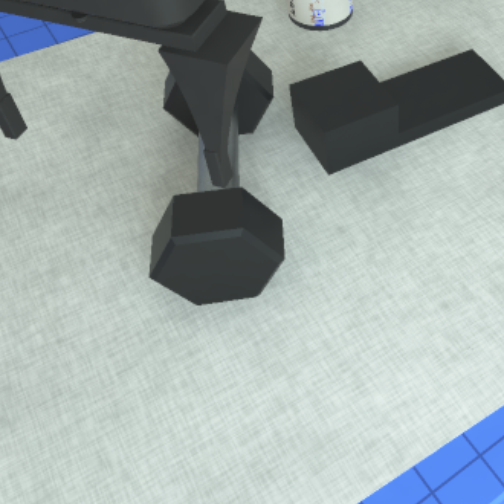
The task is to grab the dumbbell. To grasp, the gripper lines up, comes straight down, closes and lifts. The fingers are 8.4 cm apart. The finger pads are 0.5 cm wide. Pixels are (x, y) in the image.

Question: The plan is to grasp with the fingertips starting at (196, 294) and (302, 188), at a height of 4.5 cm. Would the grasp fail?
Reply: Yes
